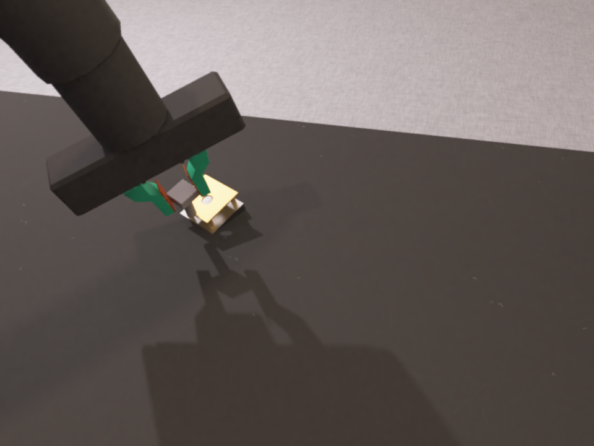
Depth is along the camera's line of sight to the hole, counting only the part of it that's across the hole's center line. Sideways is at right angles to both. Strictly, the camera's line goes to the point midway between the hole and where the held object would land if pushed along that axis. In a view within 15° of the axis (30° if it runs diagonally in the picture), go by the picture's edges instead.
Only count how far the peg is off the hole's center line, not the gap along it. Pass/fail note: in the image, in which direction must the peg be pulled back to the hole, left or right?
Right
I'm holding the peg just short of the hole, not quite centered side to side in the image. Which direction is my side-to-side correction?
Rightward.
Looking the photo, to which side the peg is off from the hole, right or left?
Left
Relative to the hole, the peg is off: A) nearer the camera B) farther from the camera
A
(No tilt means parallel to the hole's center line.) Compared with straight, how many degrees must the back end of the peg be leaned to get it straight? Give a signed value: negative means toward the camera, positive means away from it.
+5°
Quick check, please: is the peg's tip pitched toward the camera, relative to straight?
No
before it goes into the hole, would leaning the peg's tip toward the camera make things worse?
no
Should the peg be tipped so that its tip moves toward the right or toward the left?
Its tip should move toward the right.
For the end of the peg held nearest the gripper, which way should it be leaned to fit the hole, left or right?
left
